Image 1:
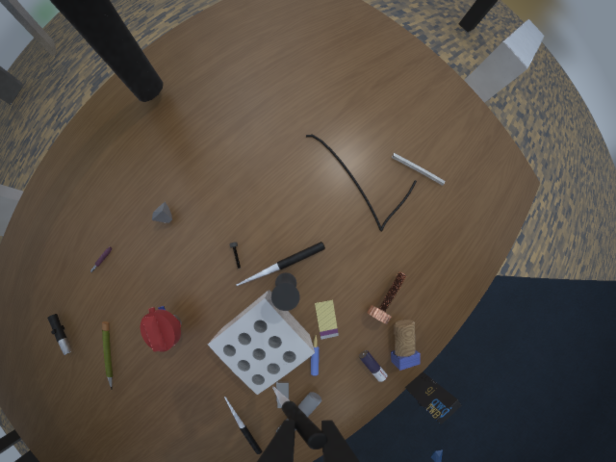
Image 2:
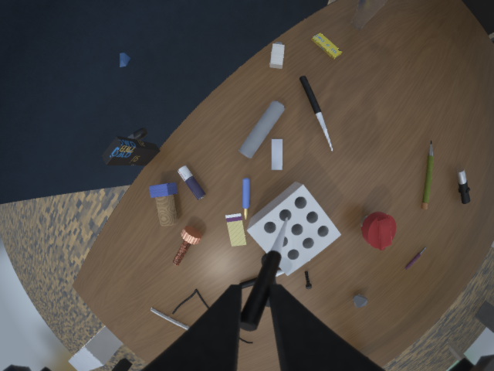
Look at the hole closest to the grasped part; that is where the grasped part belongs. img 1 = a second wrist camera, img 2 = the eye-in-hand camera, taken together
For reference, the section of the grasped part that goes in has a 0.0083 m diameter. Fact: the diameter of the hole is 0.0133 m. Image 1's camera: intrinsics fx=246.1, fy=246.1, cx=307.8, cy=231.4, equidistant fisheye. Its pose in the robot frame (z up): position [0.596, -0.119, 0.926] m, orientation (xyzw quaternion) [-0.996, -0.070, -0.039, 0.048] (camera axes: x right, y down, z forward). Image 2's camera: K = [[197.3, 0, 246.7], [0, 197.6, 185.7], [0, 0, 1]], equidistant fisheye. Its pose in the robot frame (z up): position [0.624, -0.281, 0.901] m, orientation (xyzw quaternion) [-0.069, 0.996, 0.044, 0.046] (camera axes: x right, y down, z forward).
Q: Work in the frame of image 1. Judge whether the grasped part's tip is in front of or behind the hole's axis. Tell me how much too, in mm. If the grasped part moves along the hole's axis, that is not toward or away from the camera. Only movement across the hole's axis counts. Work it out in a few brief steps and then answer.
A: Image 1: tip at (273, 387), hole at (273, 368)
Image 2: tip at (287, 217), hole at (285, 215)
Let g be the gap along the axis, d the offset away from image 1's camera, and s the offset to the right in image 1
s ≈ 1.8 mm
In image 1 it looks 17.6 mm out along the axis: 0.45 g + 0.89 d - 0.01 s = 17.6
In image 2 it looks 2.9 mm out along the axis: 0.24 g - 0.84 d - 0.49 s = 2.9
Solving: g = 30.7 mm, d = 4.3 mm
Final answer: behind, 4.3 mm

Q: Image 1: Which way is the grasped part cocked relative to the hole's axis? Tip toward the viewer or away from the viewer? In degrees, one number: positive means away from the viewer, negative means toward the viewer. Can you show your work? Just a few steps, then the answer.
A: Tip at (273, 387)
50 mm back along its center line: (286, 404)
If it were straight, that would be at (270, 420)
The difference has a component of 14.4 px toward the viewer
At about 1.03 px/mm, that's 14.4 / 1.03 = 14.0 mm
Its rear end leans asin(14.0 / 50) = 16° that way, so its tip points away from the viewer
Final answer: 16
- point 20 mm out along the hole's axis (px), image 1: (272, 377)
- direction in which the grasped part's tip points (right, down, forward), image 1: [-0.32, 0.33, 0.89]
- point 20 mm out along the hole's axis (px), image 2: (287, 219)
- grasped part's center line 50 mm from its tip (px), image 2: (275, 251)
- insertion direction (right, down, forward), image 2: [0.10, -0.08, 0.99]
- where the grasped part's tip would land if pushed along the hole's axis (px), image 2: (284, 211)
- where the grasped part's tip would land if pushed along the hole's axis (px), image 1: (274, 372)

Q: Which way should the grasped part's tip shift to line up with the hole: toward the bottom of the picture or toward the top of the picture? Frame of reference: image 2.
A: down
